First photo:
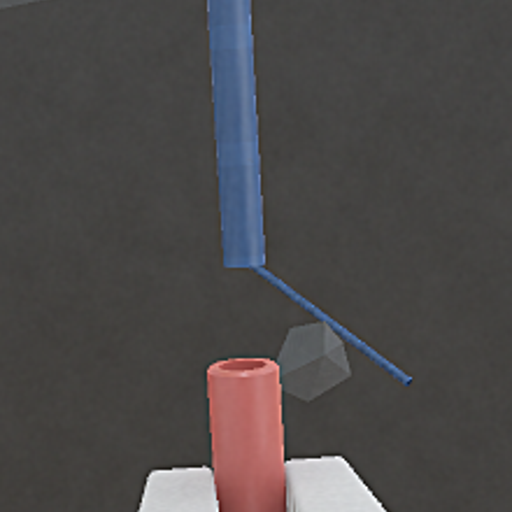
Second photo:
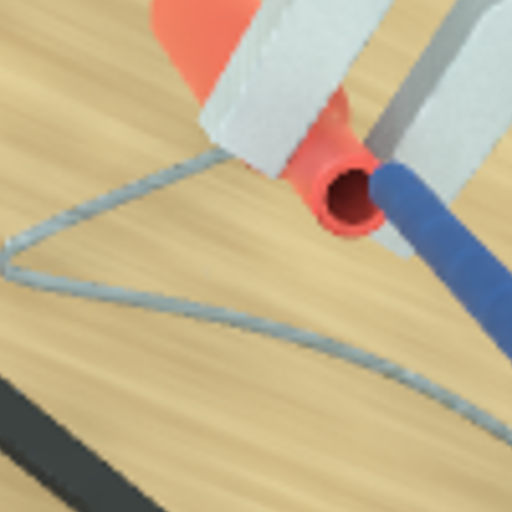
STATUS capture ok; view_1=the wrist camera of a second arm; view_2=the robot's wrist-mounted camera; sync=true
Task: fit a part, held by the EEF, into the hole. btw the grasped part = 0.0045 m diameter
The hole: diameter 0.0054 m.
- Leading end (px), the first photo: x=244, y=264
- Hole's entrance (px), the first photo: x=242, y=365
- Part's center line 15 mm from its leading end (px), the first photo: x=236, y=124
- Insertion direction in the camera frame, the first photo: [0.06, 0.98, 0.17]
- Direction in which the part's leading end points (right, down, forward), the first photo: [0.06, 0.98, 0.17]
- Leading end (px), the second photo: x=392, y=186
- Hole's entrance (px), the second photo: x=354, y=197
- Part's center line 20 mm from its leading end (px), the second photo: x=435, y=233
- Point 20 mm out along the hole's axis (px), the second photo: x=392, y=243
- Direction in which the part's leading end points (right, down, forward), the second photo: [-0.31, -0.15, 0.94]
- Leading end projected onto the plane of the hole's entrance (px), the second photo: x=369, y=161
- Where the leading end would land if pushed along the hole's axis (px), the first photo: x=251, y=371
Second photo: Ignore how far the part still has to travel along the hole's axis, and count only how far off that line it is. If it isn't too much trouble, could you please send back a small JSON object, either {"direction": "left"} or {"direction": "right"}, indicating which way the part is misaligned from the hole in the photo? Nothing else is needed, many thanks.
{"direction": "right"}
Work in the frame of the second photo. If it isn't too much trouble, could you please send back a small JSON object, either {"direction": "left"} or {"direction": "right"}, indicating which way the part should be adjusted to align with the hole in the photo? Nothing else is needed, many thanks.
{"direction": "left"}
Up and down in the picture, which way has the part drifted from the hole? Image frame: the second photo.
Up
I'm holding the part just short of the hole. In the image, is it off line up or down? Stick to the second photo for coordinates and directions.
up
